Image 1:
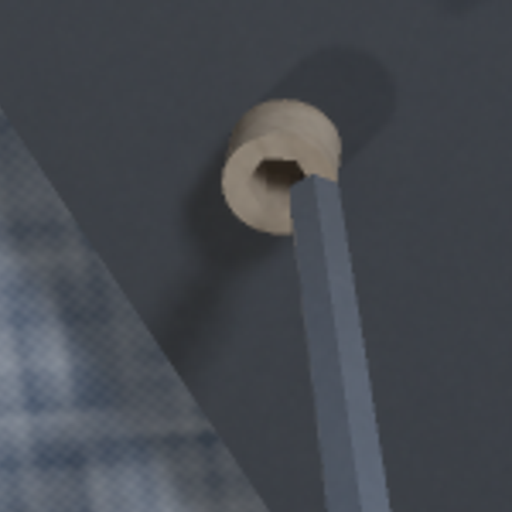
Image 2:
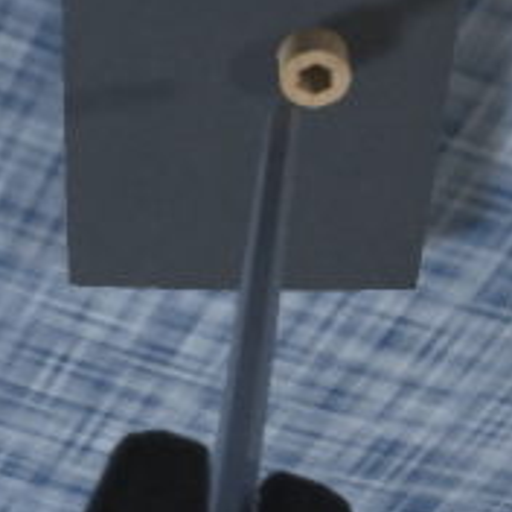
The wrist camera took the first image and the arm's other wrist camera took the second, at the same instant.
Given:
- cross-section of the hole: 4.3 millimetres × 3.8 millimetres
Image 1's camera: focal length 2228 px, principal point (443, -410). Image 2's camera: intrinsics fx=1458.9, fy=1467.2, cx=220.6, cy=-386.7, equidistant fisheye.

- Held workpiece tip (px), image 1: (313, 195)
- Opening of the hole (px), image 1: (279, 184)
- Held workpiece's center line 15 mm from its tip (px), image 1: (336, 355)
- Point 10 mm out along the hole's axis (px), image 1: (263, 277)
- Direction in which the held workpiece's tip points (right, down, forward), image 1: [-0.14, -0.35, 0.93]
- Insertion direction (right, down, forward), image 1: [0.03, -0.31, 0.95]
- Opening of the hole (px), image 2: (315, 79)
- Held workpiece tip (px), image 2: (283, 115)
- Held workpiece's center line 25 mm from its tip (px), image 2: (264, 261)
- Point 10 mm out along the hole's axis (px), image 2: (322, 139)
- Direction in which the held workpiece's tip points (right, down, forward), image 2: [0.10, -0.21, 0.97]
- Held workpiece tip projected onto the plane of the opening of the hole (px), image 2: (281, 86)
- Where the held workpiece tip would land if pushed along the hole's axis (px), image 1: (320, 151)
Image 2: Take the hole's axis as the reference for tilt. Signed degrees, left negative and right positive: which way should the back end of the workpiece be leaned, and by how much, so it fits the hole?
+6°
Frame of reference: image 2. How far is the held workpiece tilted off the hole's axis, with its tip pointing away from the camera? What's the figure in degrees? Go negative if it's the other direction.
+8
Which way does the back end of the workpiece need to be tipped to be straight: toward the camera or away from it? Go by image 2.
The back end needs to be tipped away from the camera.
